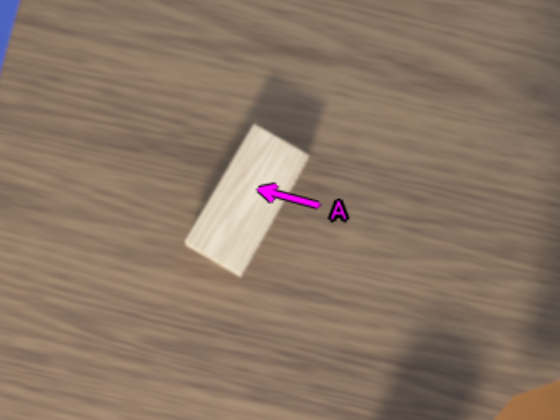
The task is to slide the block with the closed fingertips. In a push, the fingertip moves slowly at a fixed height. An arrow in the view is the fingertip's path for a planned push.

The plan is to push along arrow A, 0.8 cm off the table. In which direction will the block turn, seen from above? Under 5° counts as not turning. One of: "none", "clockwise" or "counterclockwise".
counterclockwise
